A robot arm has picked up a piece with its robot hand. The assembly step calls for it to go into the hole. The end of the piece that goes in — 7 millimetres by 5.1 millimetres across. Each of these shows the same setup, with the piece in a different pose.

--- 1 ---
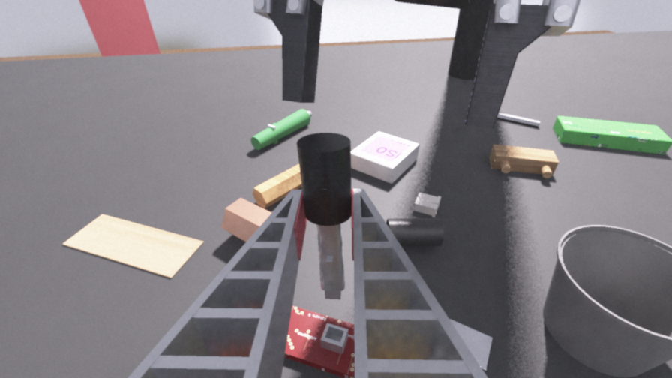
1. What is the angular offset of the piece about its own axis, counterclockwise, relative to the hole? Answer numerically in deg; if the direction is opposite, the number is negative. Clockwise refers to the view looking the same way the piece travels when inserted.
14

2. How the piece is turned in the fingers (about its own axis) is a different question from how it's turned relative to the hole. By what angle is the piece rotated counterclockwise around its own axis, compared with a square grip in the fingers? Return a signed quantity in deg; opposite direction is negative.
-3

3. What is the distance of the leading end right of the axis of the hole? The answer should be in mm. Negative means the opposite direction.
-0.1

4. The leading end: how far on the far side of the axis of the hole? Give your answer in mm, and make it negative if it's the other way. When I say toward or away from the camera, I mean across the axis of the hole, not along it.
3.5

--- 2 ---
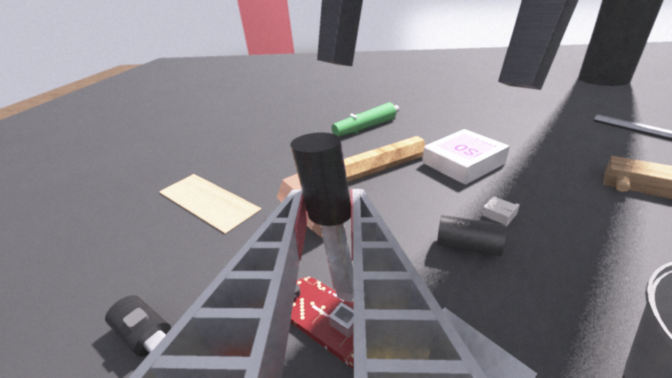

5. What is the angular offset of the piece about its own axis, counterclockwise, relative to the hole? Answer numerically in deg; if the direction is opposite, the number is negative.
11

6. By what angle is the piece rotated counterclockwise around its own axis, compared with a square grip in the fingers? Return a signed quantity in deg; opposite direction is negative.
-25

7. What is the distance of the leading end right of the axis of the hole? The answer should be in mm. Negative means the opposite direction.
1.8

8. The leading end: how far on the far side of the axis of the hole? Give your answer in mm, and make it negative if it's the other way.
1.7

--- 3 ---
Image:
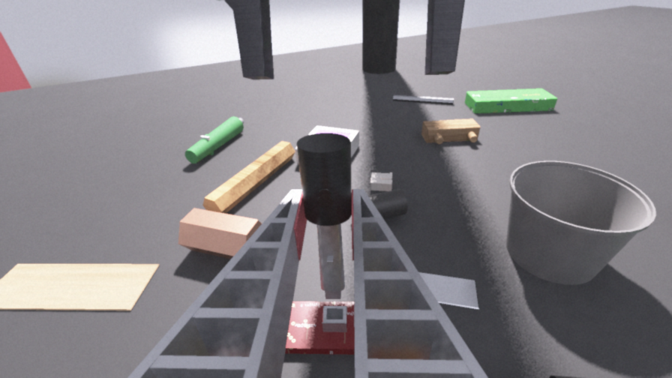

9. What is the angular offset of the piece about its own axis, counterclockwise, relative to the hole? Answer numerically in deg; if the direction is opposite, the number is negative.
0

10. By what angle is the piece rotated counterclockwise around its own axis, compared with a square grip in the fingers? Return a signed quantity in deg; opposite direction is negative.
0

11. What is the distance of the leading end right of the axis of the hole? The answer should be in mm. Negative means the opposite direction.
0.0

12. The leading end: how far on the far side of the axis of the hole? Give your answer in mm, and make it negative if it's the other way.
0.0

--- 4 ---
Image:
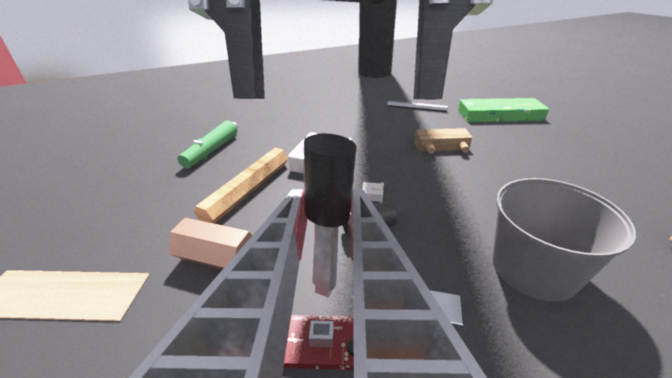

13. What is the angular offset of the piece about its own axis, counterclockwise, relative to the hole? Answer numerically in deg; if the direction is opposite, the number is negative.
-20

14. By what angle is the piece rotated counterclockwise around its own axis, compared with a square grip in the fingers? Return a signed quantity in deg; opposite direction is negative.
-20

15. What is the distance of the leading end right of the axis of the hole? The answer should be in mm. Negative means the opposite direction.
2.3

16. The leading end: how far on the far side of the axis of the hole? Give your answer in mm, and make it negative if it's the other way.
4.5

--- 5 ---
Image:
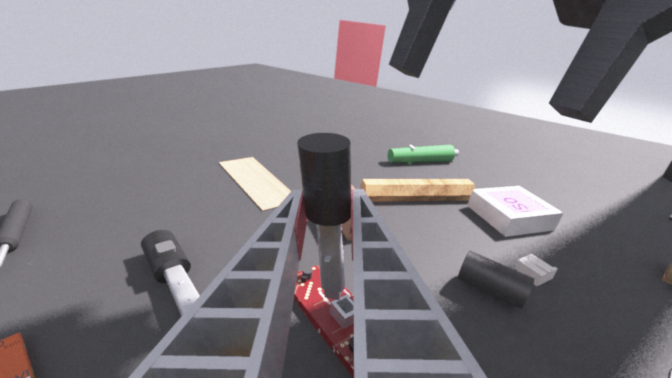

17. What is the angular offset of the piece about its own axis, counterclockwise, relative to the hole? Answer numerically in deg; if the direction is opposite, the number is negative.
39

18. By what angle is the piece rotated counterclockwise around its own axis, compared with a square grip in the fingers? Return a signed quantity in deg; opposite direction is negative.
-13

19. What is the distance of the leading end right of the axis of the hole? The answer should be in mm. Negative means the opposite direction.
-6.4

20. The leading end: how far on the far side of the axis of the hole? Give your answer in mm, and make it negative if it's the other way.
-2.5

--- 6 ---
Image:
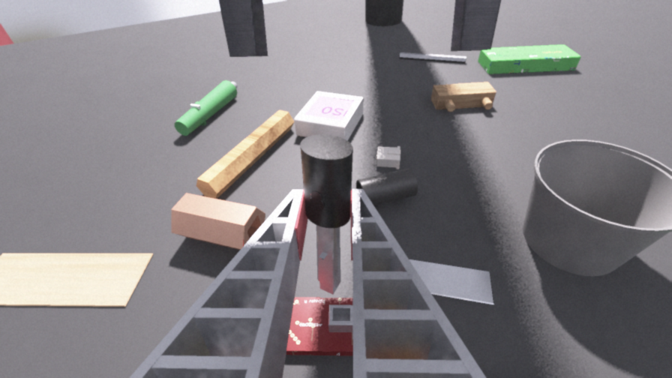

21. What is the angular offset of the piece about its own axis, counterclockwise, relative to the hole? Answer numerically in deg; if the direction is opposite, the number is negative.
-26

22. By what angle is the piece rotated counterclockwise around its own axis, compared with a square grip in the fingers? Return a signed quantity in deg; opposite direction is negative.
-26

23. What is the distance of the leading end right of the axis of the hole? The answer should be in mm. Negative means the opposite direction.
-4.6

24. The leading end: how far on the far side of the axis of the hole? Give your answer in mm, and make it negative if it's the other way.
11.4
